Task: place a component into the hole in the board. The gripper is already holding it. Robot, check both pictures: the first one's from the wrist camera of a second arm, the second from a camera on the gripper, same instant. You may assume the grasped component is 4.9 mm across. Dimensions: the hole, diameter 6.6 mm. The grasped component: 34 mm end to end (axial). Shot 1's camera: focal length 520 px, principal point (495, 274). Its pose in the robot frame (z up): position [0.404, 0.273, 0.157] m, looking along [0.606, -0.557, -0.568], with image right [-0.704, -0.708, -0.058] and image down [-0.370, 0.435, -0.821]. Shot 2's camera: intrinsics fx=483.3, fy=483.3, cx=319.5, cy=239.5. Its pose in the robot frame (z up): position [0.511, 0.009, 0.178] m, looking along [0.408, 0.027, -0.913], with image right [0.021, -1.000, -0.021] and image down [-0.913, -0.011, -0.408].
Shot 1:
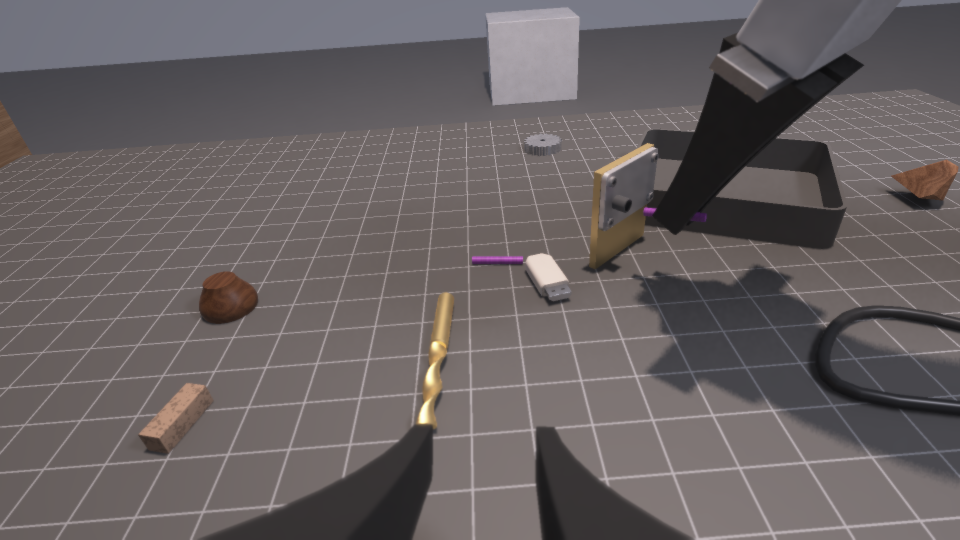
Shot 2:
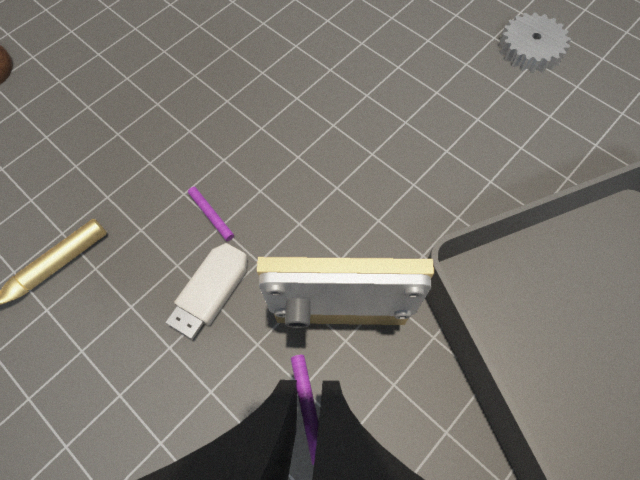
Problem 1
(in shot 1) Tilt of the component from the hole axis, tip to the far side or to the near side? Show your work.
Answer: Tip at (644, 211)
30 mm back along its center line: (697, 216)
If it were straight, that would be at (691, 227)
The difference has a component of 3.1 px to the far side
At about 0.65 px/mm, that's 3.1 / 0.65 = 4.8 mm
Its rear end leans asin(4.8 / 30) = 9° that way, so its tip points to the near side
=> near side

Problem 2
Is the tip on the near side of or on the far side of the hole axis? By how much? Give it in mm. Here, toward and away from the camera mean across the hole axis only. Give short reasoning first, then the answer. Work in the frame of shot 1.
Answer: Shot 1: tip at (644, 211), hole at (628, 205)
Shot 2: tip at (297, 357), hole at (297, 325)
Let g be the gap along the axis, d the offset away from shot 1's camera, and s the offset downward in shot 1
s ≈ 0.1 mm
In shot 1 it looks 10.3 mm out along the axis: 0.89 g + 0.46 d = 10.3
In shot 2 it looks 0.5 mm across the axis (right is positive): 0.89 d - 0.45 s = 0.5
Solving: g = 11.3 mm, d = 0.6 mm
=> 0.6 mm to the far side

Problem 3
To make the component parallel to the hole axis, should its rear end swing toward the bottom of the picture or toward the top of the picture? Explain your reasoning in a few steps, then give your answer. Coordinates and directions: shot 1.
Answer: Tip at (644, 211)
30 mm back along its center line: (697, 216)
If it were straight, that would be at (691, 227)
The difference has a component of 12.0 px toward the top of the picture
At about 1.82 px/mm, that's 12.0 / 1.82 = 6.6 mm
Its rear end leans asin(6.6 / 30) = 13° that way, so its tip points toward the bottom of the picture
=> down
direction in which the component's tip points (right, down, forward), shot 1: [-0.85, -0.16, 0.51]
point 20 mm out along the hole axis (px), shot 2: (295, 383)
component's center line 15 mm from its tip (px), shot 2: (306, 400)
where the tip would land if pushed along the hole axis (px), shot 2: (298, 325)
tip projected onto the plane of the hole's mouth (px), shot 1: (628, 206)

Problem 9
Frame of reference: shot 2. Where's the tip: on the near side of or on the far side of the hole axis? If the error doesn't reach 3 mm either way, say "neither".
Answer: neither
